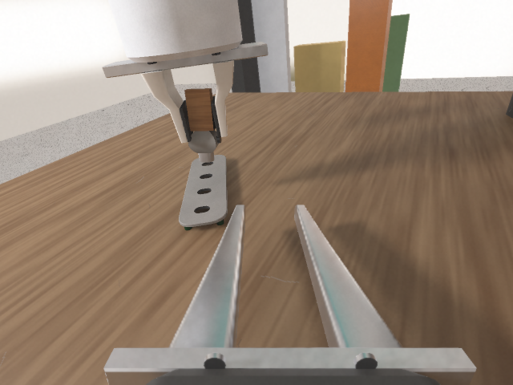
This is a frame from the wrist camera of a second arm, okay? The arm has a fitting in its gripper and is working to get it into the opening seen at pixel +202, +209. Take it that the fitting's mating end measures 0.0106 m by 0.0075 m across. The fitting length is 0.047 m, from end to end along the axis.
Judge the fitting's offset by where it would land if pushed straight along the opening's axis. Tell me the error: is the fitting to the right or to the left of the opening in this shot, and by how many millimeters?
To the right, 11.1 millimeters
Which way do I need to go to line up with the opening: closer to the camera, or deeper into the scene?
Closer to the camera.
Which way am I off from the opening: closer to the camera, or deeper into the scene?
Deeper into the scene.
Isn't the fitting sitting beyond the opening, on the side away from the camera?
Yes
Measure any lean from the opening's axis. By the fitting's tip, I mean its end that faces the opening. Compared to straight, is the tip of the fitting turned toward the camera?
Yes
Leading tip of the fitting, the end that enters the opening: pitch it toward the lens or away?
Away
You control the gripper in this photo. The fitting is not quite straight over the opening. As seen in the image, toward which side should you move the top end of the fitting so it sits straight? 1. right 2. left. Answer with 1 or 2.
2
